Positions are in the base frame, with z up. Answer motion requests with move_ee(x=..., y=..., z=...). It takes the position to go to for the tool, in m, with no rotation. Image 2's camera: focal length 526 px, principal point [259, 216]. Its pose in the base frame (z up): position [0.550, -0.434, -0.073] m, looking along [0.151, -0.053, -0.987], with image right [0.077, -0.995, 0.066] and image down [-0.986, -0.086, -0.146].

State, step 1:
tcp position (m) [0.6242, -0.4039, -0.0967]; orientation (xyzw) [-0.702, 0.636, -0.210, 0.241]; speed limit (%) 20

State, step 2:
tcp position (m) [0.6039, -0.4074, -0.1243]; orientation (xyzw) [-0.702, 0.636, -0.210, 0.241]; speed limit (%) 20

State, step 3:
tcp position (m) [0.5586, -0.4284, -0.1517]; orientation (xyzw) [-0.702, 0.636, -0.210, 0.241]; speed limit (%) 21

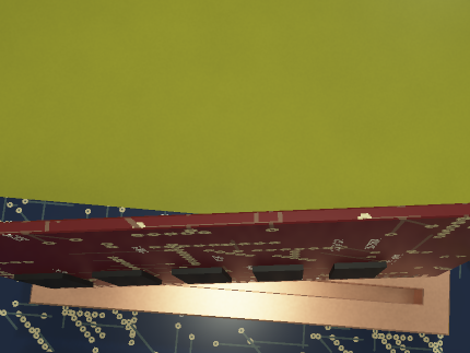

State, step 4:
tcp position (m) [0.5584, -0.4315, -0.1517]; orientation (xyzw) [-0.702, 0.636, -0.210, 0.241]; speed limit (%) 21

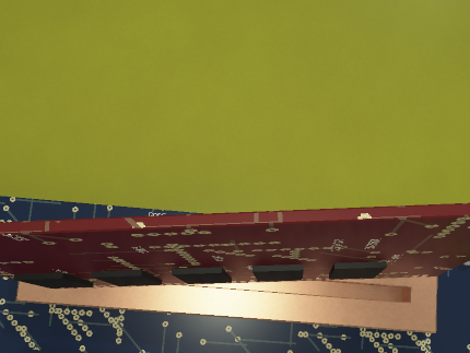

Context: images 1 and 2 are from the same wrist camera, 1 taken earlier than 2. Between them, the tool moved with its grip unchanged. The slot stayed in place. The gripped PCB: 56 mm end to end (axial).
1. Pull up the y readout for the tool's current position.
-0.4315 m

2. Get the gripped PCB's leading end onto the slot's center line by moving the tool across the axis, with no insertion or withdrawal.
move_ee(x=0.5582, y=-0.4299, z=-0.1517)

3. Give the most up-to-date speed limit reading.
21%
